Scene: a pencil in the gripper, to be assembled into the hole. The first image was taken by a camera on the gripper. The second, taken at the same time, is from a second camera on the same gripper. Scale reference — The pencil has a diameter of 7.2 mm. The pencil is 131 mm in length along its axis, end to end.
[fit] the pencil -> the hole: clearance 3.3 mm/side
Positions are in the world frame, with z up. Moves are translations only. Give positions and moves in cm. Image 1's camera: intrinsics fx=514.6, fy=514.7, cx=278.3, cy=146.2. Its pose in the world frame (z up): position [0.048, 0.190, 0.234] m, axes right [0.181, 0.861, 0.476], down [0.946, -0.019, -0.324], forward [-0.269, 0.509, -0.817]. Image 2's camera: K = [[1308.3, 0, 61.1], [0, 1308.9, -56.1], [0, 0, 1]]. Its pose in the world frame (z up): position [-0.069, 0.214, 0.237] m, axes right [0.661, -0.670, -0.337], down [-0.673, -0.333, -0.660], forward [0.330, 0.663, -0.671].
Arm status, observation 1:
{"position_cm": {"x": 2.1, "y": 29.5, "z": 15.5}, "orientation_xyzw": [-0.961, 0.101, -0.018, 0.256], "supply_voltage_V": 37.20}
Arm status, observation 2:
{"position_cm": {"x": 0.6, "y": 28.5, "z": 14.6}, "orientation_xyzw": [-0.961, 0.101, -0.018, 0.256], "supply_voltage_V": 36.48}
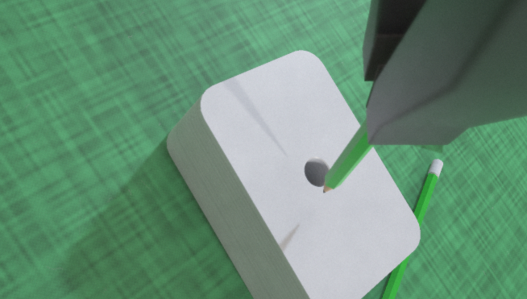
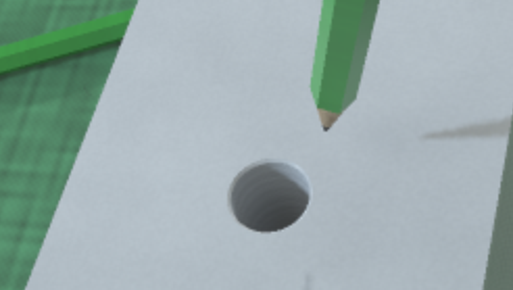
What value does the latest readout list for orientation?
[-0.961, 0.101, -0.018, 0.256]
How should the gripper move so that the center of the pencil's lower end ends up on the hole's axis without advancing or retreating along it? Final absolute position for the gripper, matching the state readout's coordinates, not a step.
{"x": -0.5, "y": 29.1, "z": 14.6}
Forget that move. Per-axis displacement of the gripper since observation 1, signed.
{"x": -1.5, "y": -1.0, "z": -0.9}
